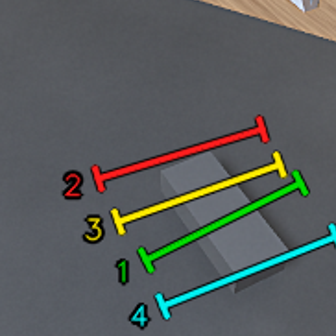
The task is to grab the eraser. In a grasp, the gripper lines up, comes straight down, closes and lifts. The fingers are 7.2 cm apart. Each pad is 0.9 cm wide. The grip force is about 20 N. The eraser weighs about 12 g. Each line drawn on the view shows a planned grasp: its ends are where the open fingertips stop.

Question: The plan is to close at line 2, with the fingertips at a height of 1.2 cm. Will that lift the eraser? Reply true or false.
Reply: false
